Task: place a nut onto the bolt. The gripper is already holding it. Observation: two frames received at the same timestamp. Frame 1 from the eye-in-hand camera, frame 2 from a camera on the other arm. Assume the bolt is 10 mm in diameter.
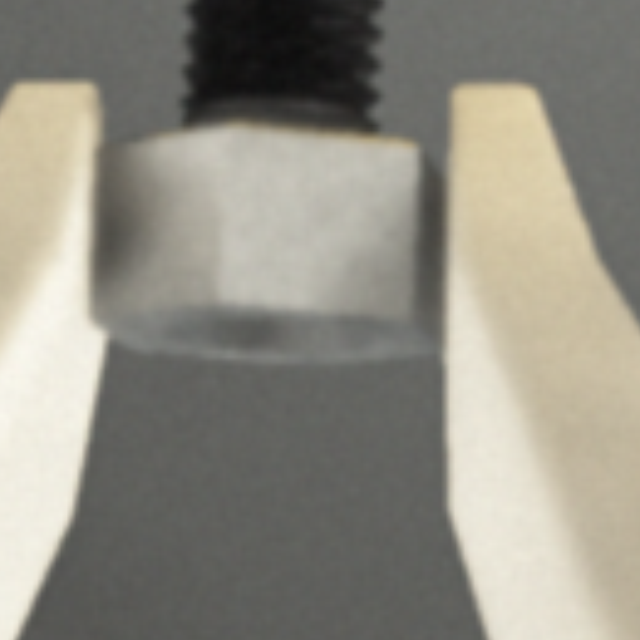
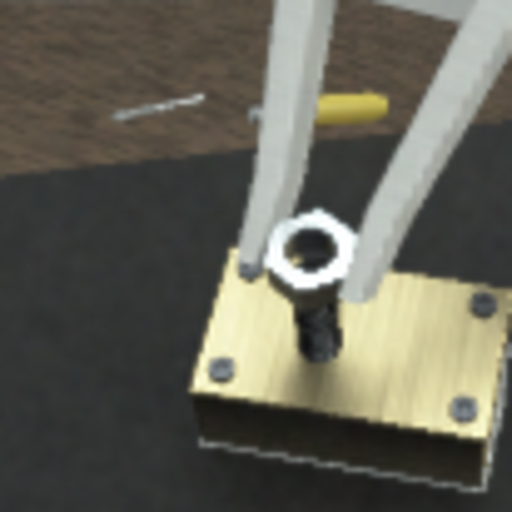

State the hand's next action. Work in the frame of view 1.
It's lined up and straight, so guide it straight on.
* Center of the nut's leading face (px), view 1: (277, 164)
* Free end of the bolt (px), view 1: (279, 134)
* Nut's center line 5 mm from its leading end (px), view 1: (272, 264)
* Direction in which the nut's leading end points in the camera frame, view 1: [0.03, -0.97, 0.25]
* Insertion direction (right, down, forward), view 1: [0.02, -0.97, 0.25]
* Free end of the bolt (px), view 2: (313, 277)
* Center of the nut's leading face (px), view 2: (313, 273)
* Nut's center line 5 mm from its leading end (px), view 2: (311, 259)
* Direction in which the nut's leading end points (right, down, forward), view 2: [0.02, 0.57, 0.82]
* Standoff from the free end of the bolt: 1.5 mm
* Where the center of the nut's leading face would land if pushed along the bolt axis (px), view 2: (313, 277)
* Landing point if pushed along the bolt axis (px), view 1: (279, 134)
